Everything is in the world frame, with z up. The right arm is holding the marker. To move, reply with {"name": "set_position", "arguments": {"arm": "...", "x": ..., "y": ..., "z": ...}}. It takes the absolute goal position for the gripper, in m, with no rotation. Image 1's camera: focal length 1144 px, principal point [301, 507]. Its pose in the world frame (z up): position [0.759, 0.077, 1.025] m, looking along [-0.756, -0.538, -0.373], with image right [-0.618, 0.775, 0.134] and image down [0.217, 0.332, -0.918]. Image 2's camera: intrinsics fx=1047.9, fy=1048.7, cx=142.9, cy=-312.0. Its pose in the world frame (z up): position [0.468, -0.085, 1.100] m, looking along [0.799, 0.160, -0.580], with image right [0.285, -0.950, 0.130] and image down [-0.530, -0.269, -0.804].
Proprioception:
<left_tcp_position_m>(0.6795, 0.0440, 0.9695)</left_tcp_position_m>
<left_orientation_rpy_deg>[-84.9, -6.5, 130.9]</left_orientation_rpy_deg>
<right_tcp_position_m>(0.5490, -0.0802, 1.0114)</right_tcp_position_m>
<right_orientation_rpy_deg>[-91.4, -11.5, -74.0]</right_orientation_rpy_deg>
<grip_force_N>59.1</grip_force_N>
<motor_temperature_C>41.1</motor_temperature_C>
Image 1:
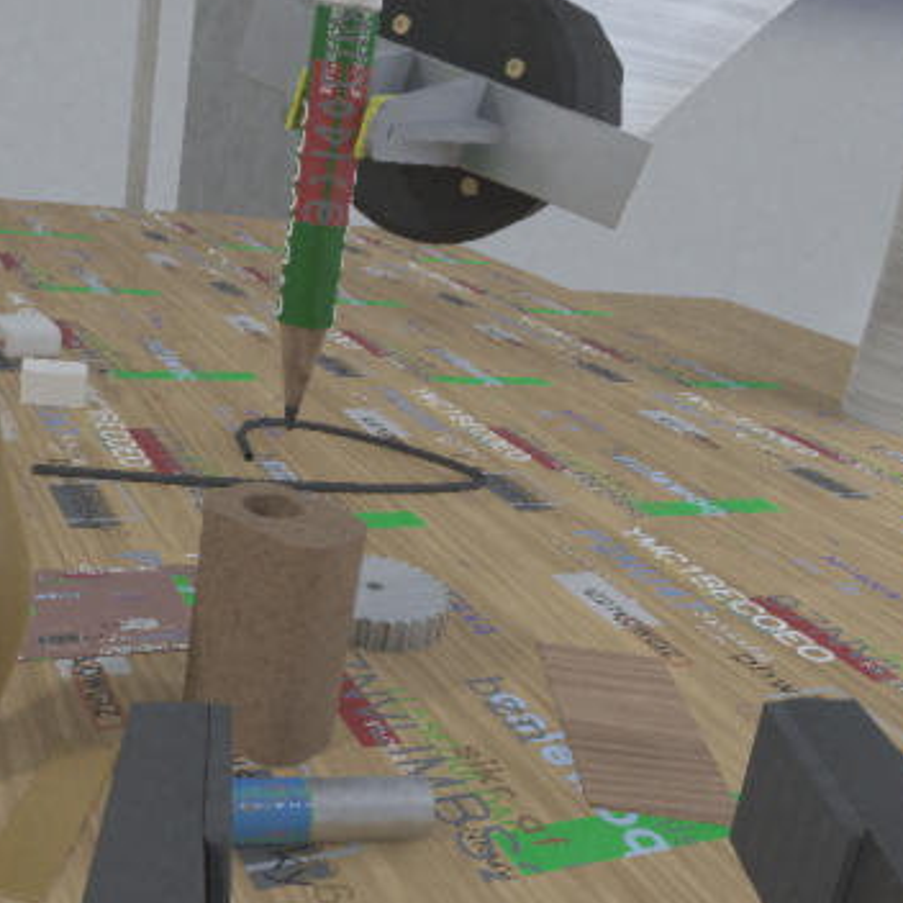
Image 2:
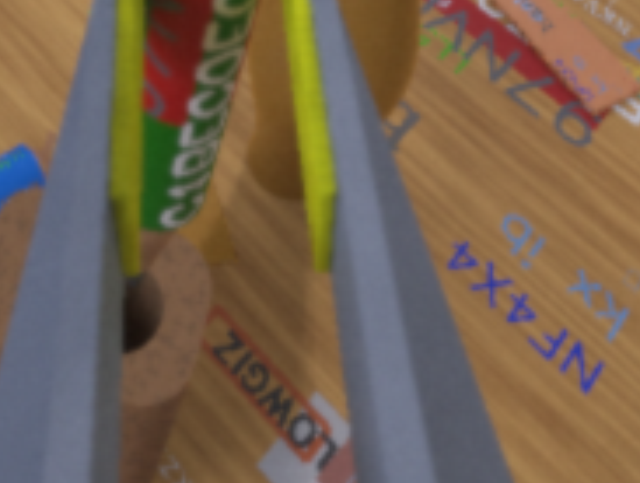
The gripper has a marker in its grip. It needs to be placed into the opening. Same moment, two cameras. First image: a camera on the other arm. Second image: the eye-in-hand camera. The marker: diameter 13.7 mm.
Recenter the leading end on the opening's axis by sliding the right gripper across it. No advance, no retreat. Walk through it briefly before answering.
Now at (0.5490, -0.0802, 1.0114)
Move by (0.0048, 0.0018, 0.0000)
x: 0.5490 + 0.0048 = 0.5538
y: -0.0802 + 0.0018 = -0.0784
z: 1.0114 + 0.0000 = 1.0114
So: {"name": "set_position", "arguments": {"arm": "right", "x": 0.5538, "y": -0.0784, "z": 1.0114}}
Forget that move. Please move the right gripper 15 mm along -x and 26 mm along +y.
{"name": "set_position", "arguments": {"arm": "right", "x": 0.5340, "y": -0.0542, "z": 1.0114}}
